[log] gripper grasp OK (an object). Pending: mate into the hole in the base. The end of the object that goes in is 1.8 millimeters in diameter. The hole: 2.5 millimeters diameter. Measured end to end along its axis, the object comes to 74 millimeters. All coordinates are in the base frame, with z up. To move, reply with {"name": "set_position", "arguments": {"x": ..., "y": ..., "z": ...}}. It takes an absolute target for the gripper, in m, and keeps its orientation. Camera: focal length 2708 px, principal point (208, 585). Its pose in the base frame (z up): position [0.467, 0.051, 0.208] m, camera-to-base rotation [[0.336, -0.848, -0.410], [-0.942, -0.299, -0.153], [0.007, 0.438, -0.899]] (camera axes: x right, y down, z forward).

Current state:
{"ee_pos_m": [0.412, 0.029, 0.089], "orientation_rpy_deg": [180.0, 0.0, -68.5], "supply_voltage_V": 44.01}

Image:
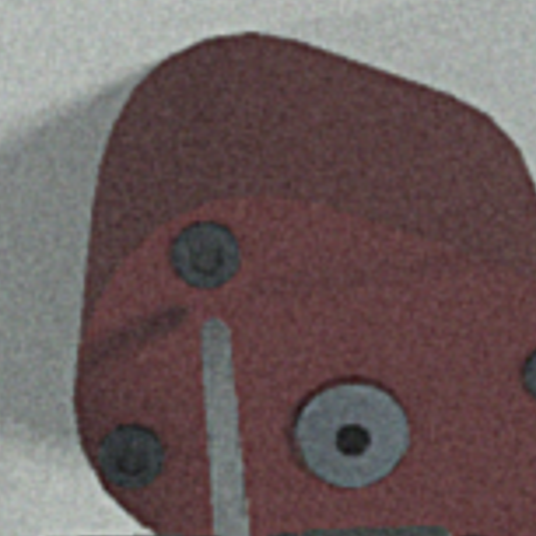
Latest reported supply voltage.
44.01 V
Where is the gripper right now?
[0.412, 0.029, 0.089]
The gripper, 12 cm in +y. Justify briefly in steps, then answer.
Now at [0.412, 0.029, 0.089]
Move by [0.000, 0.120, 0.000]
x: 0.412 + 0.000 = 0.412
y: 0.029 + 0.120 = 0.149
z: 0.089 + 0.000 = 0.089
So: {"name": "set_position", "arguments": {"x": 0.412, "y": 0.149, "z": 0.089}}
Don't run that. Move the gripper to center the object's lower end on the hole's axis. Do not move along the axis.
{"name": "set_position", "arguments": {"x": 0.406, "y": 0.017, "z": 0.089}}
